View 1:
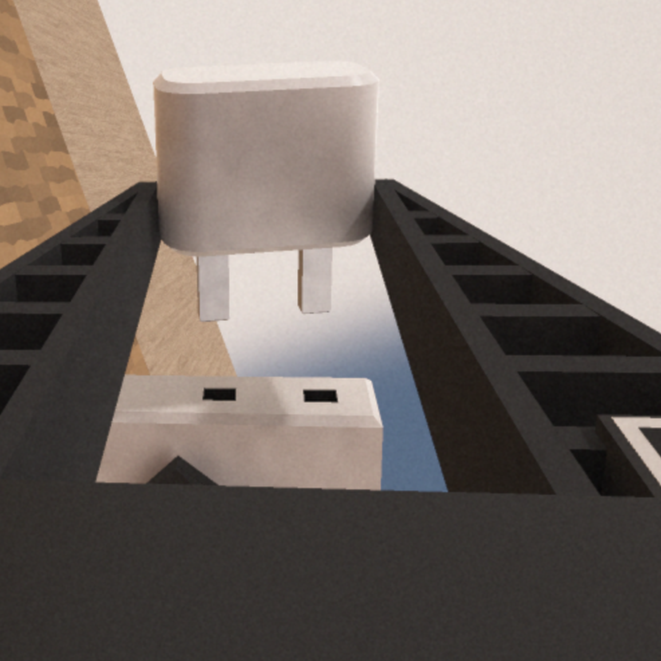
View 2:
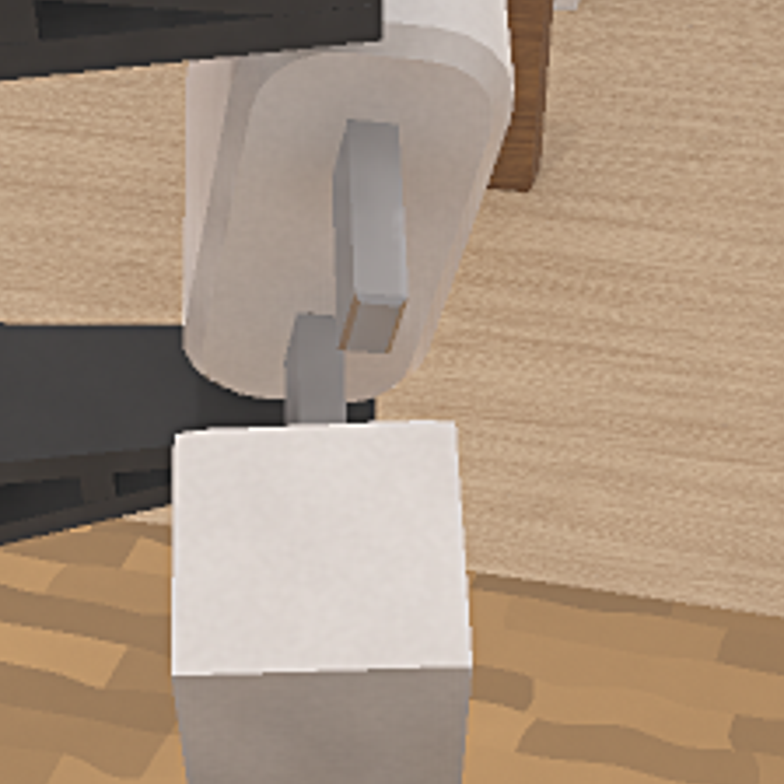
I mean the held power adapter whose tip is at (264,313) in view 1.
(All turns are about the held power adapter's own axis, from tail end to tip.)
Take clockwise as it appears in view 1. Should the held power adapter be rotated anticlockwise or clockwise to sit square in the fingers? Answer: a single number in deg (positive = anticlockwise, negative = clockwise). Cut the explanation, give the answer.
-12

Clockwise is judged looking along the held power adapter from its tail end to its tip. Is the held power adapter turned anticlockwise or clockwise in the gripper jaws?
anticlockwise
